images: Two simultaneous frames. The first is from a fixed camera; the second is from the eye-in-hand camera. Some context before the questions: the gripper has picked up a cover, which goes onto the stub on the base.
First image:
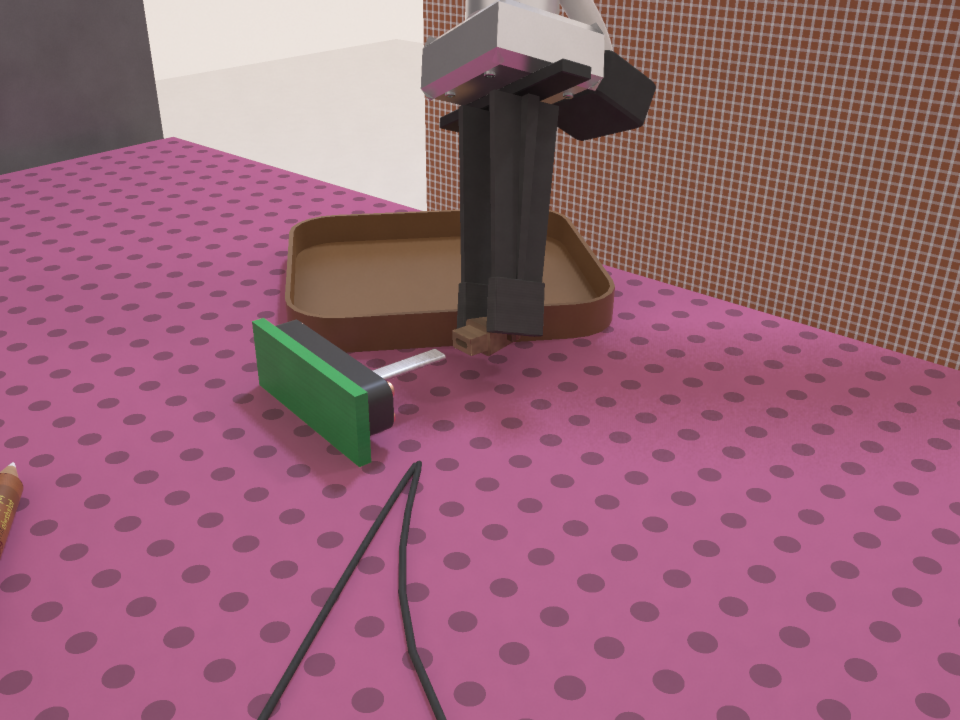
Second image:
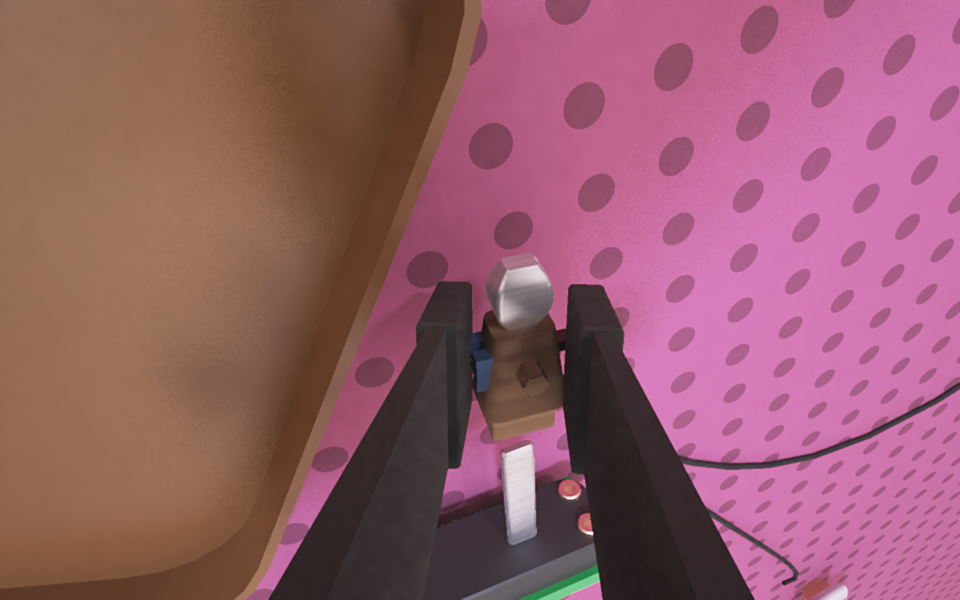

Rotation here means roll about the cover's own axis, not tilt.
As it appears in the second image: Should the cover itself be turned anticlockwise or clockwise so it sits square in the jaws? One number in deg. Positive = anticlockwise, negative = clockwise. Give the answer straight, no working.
-20
